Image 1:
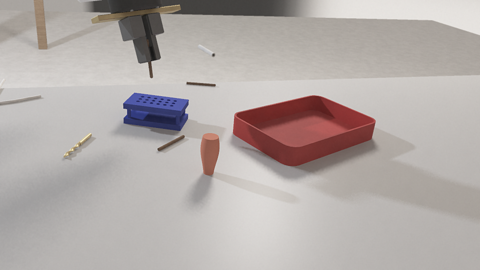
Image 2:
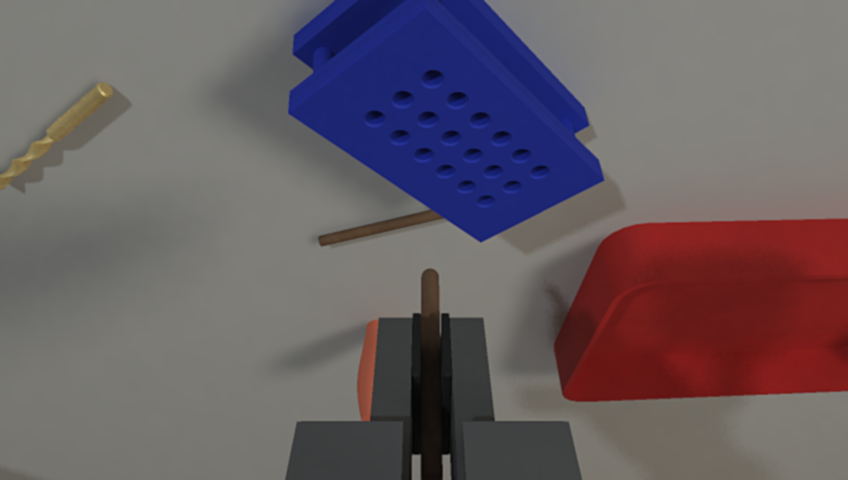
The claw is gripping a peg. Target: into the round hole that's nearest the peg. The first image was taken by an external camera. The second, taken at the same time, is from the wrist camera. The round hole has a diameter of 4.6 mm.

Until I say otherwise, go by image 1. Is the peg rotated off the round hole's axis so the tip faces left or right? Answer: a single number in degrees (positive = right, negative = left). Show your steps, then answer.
Tip at (151,78)
30 mm back along its center line: (148,54)
If it were straight, that would be at (151,54)
The difference has a component of 3.1 px left
At about 0.83 px/mm, that's 3.1 / 0.83 = 3.7 mm
Its rear end leans asin(3.7 / 30) = 7° that way, so its tip points right
Answer: 7
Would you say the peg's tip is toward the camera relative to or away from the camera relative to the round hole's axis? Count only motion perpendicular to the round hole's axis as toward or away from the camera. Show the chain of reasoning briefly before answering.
Image 1: tip at (151,78), round hole at (151,103)
Image 2: tip at (430,270), round hole at (423,155)
Let g be the gap along the axis, d the offset away from image 1's camera, and s the offset to the right in image 1
s ≈ 0.1 mm
In image 1 it looks 31.1 mm out along the axis: 0.93 g + 0.37 d = 31.1
In image 2 it looks 25.9 mm out along the axis: 0.75 g - 0.54 d + 0.38 s = 25.9
Solving: g = 33.8 mm, d = -0.9 mm
Answer: toward
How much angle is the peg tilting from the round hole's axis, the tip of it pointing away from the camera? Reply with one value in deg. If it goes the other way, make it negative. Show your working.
If it were straight, the peg would be seen about 71° from end-on
It's seen about 77° from end-on
Its rear end leans 77 - 71 = 6° away from the camera, so its tip points toward the camera
Answer: -6
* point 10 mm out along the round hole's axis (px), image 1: (151,95)
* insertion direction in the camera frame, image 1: [-0.09, 0.90, 0.42]
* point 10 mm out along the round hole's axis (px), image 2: (425,186)
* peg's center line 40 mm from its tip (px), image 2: (431,434)
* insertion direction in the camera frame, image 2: [-0.06, -0.82, 0.57]
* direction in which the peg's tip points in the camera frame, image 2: [0.00, -0.73, 0.68]
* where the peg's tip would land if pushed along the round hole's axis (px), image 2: (421,157)
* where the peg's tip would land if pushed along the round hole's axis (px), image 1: (151,103)
